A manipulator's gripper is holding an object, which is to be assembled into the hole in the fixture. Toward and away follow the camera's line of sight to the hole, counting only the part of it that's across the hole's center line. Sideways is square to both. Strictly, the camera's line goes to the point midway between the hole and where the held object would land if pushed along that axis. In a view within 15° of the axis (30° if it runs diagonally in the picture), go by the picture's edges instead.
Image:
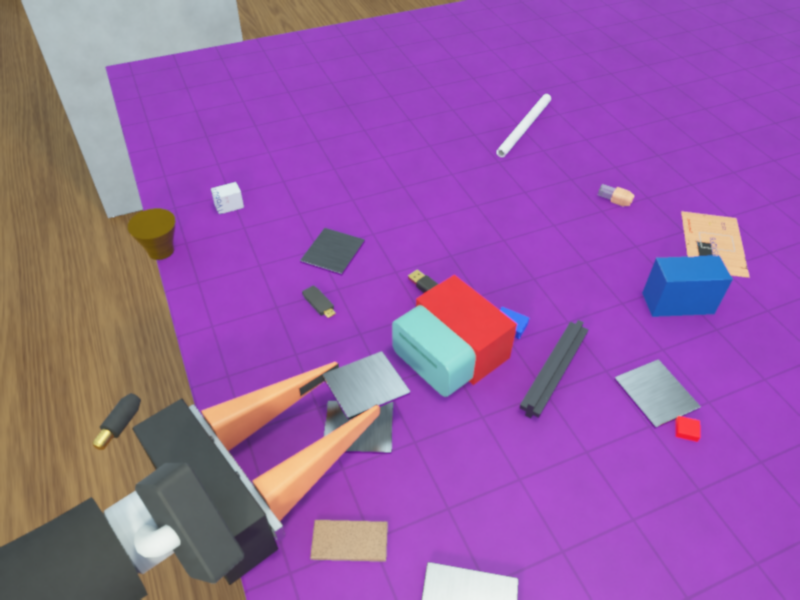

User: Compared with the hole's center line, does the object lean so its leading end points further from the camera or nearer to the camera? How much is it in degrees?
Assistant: 2 degrees nearer

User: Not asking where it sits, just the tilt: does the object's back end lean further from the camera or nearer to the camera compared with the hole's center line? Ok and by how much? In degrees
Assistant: 2 degrees further

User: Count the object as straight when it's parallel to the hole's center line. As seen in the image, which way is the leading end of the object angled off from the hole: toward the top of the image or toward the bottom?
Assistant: bottom

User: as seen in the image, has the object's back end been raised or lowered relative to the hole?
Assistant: it's been raised.

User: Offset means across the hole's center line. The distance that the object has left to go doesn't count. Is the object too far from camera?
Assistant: No
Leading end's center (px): (395, 372)
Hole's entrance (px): (417, 349)
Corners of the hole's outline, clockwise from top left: (398, 331), (437, 365), (436, 369), (398, 334)
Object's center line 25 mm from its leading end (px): (366, 384)
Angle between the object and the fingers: 11 degrees
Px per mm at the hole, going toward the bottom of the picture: 1.3
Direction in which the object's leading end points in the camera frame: [0.87, -0.30, 0.39]
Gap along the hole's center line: 2.7 cm
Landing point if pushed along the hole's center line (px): (422, 354)
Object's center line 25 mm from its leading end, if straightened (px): (370, 389)
